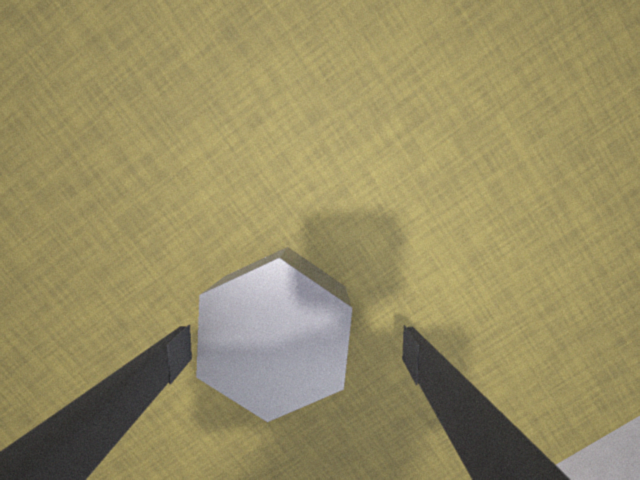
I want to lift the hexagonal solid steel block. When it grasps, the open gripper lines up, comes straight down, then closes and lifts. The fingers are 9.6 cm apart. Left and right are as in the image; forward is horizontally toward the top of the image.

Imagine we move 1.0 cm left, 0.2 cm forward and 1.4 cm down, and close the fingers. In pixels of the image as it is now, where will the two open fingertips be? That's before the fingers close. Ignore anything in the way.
(183, 324) and (374, 324)

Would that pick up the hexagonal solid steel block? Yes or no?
Yes
